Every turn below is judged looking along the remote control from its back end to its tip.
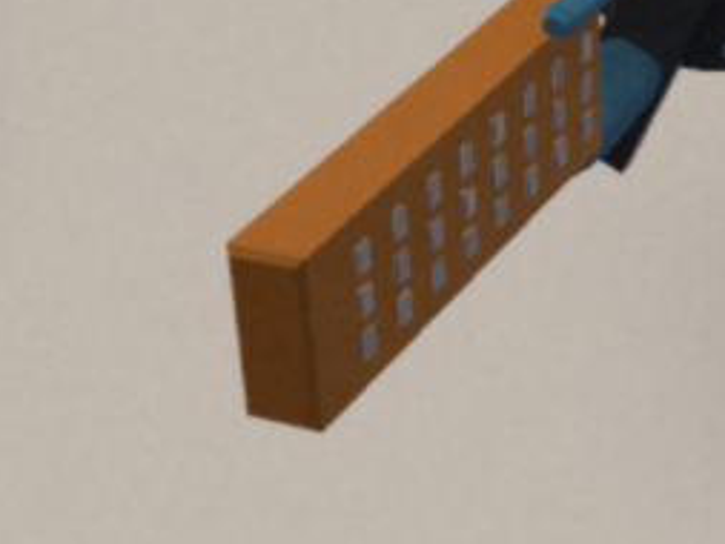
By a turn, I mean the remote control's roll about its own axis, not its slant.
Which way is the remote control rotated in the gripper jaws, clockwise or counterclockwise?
Clockwise
